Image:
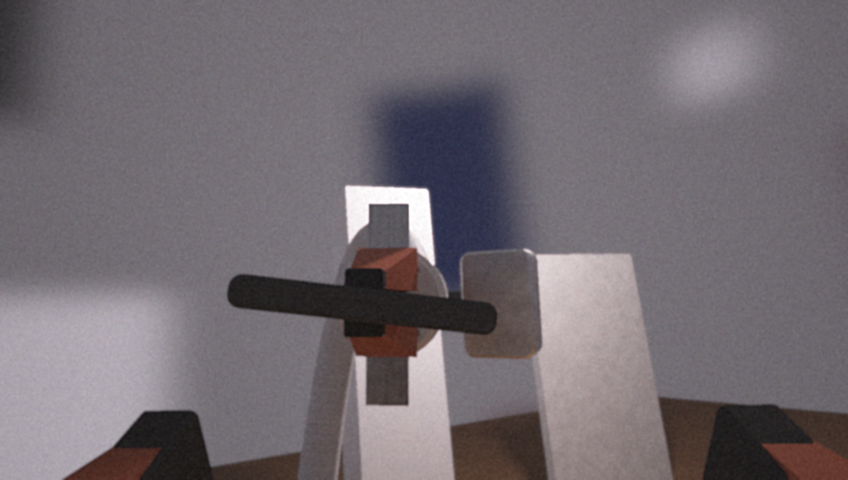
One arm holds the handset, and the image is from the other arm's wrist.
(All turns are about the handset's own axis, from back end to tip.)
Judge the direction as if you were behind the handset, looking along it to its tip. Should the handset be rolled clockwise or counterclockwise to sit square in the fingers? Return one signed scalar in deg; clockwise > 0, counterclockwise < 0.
7

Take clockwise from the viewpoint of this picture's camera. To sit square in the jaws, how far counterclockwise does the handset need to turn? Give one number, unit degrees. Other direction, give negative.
7

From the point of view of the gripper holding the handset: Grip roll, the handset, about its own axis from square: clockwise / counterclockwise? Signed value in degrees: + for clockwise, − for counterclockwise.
-7
